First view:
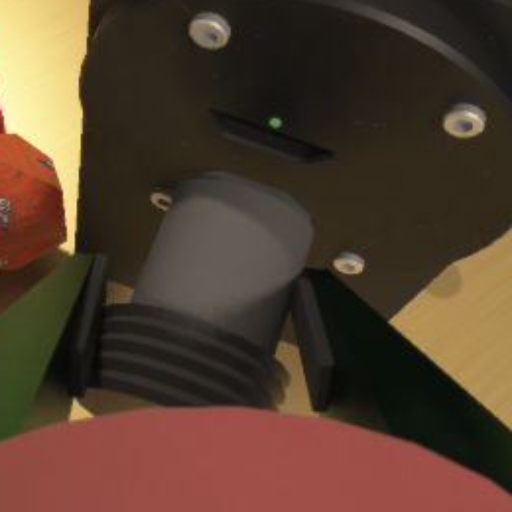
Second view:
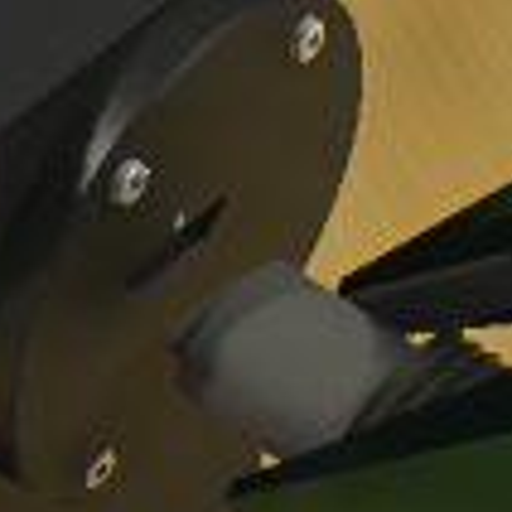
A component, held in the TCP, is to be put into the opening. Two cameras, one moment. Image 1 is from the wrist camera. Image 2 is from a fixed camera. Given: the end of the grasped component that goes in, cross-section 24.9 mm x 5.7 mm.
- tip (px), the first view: (254, 185)
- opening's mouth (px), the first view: (267, 140)
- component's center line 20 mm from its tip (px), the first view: (222, 272)
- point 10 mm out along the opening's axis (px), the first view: (253, 182)
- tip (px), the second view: (200, 306)
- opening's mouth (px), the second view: (174, 252)
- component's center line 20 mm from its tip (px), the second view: (303, 374)
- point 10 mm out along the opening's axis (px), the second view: (227, 283)
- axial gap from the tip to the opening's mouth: 5.4 mm
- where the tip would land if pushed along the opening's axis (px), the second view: (172, 290)
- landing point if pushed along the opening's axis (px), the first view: (261, 163)

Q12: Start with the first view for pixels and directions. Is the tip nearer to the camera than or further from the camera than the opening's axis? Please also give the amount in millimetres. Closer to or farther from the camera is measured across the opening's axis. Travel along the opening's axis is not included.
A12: 8.5 mm further

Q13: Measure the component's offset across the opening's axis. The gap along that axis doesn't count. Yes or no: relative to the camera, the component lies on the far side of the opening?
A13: Yes

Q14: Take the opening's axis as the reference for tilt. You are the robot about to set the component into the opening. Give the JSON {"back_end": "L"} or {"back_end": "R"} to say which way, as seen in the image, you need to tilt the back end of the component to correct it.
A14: {"back_end": "R"}

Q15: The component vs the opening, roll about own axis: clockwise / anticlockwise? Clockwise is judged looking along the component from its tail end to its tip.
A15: anticlockwise

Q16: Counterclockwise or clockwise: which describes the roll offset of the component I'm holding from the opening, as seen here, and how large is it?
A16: Counterclockwise, 5°.

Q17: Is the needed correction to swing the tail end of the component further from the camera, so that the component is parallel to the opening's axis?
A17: no

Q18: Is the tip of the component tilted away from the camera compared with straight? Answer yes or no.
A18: no

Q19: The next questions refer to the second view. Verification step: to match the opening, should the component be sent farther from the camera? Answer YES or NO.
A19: NO

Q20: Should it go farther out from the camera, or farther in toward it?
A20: Farther in toward the camera, 6.8 mm.
